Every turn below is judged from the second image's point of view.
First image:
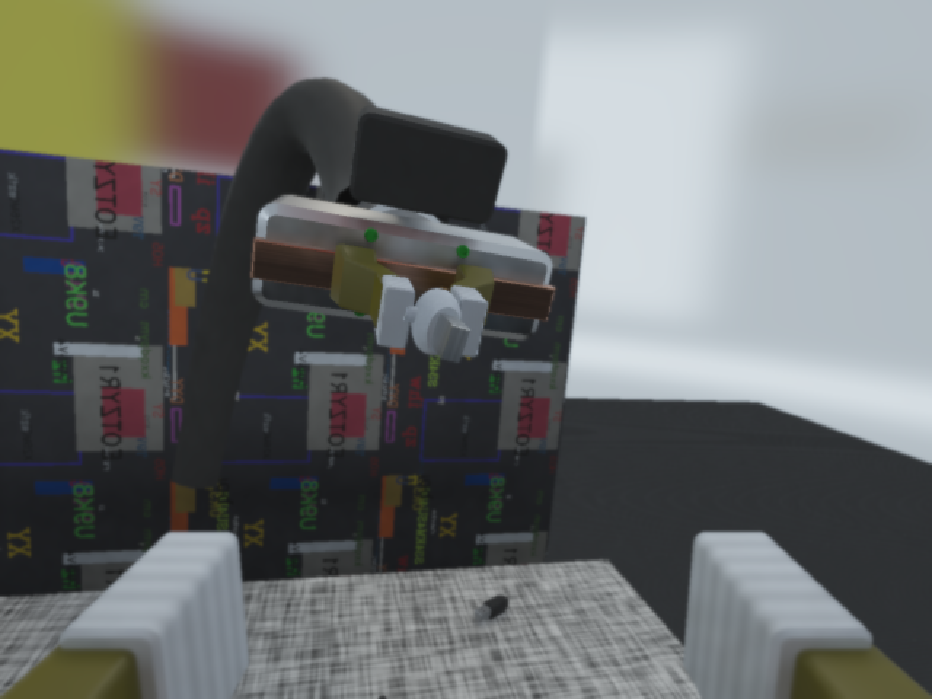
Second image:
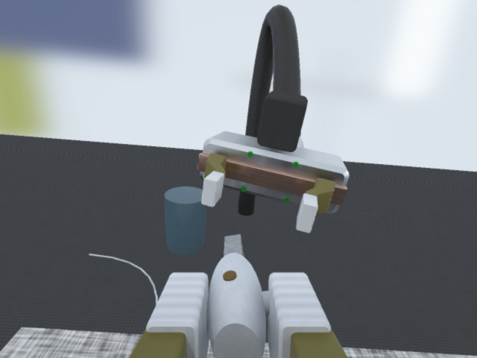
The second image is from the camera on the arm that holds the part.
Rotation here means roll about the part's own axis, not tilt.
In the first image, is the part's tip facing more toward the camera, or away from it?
Toward
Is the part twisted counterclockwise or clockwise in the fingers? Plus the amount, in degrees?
Counterclockwise, 8.8°
